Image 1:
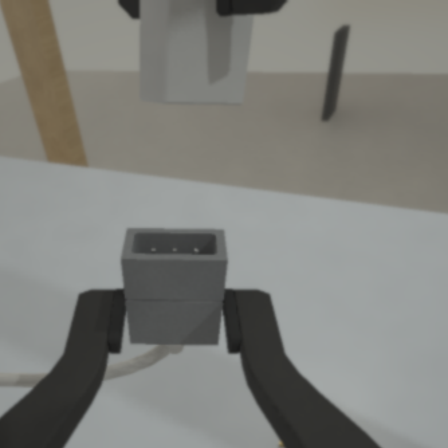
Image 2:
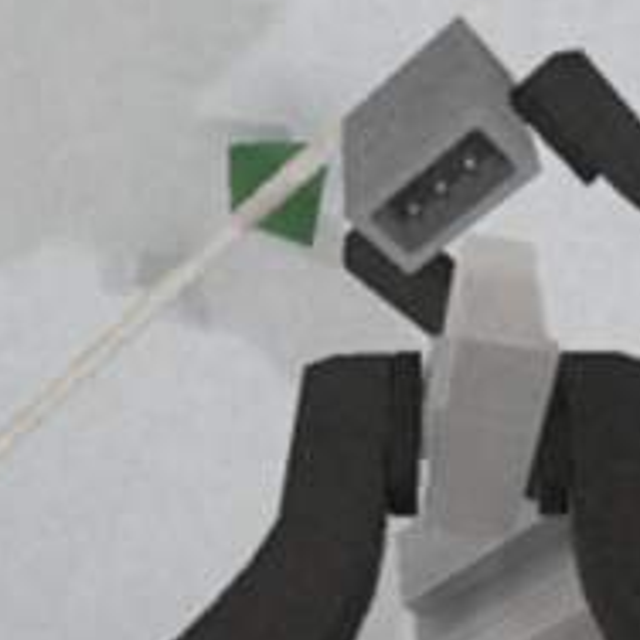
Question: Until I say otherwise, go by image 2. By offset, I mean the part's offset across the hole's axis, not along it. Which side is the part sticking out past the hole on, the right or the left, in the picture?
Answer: right
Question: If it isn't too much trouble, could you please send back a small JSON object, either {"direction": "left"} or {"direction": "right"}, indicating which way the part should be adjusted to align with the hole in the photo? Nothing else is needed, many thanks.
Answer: {"direction": "left"}
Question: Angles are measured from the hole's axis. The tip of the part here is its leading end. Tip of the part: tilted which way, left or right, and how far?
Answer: 4° to the right
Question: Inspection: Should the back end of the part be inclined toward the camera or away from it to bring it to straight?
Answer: The back end should be inclined 12° away from the camera.
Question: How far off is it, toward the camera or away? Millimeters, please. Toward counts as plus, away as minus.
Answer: +1.7 mm
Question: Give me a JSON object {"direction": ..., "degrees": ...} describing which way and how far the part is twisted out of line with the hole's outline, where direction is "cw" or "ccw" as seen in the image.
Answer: {"direction": "ccw", "degrees": 39}
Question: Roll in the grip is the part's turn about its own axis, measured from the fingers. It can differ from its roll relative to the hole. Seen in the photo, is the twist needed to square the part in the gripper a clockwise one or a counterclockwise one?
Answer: It's a counterclockwise twist.
